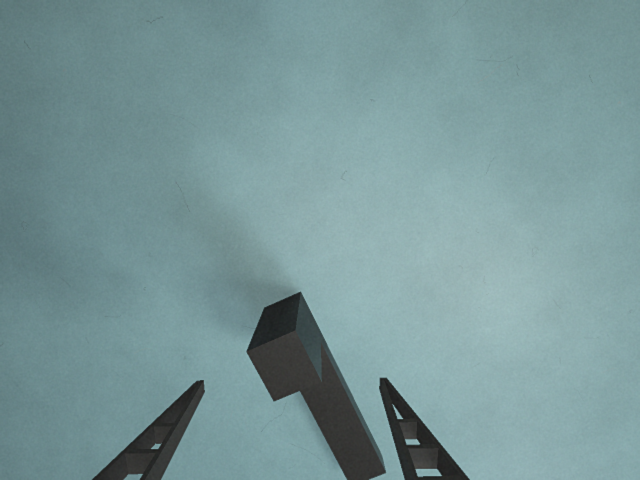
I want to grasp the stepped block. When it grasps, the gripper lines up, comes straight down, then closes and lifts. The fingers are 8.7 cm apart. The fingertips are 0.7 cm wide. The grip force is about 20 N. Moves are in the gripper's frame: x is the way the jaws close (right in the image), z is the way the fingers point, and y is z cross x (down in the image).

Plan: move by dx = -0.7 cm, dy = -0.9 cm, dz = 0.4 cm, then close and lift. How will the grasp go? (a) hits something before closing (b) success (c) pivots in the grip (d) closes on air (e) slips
d

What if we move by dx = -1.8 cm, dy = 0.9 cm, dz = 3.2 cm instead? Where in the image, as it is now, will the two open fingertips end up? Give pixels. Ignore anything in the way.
[193, 366] and [338, 363]

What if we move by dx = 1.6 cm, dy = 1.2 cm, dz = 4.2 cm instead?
[253, 359] and [390, 357]
